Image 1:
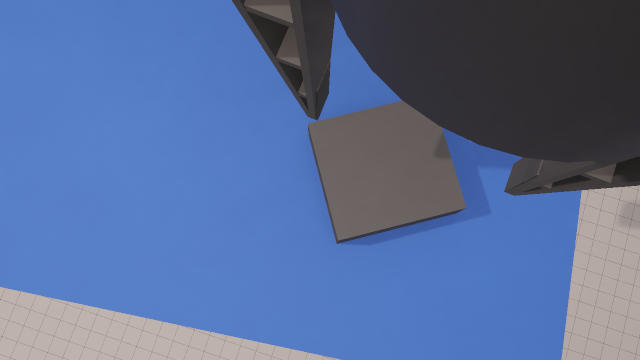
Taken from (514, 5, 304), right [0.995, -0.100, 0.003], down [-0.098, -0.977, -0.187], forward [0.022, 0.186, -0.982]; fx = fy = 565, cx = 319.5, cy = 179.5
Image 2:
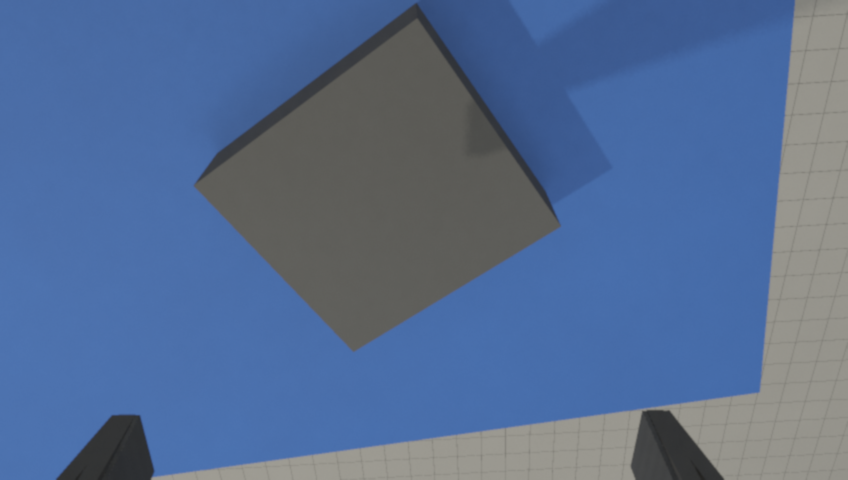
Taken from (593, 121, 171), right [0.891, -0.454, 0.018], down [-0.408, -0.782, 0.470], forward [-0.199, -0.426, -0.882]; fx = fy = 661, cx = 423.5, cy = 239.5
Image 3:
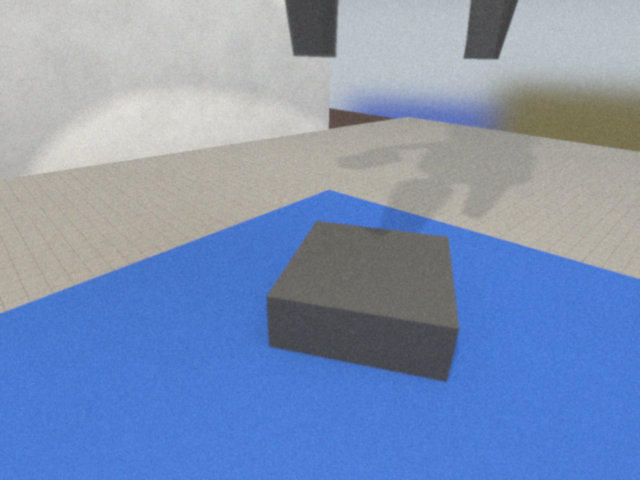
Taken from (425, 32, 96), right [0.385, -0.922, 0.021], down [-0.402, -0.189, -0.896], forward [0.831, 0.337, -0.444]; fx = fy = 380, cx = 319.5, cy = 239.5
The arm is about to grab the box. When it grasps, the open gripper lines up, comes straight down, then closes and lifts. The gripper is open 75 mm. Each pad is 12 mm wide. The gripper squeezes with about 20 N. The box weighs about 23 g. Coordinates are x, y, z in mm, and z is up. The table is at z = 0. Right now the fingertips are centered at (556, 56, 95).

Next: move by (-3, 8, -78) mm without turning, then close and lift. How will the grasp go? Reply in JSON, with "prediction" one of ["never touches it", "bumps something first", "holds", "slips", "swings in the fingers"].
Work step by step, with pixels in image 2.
Open fingertips: (226, 197) and (522, 196)
Their height above the table: 17 mm
Way in: a finger hits the box at (524, 224).
Answer: {"prediction": "bumps something first"}

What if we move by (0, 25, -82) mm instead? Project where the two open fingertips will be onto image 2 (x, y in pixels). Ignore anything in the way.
(200, 130) and (504, 130)

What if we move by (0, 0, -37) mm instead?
(212, 307) and (581, 305)

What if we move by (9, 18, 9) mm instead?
(90, 380) and (682, 375)
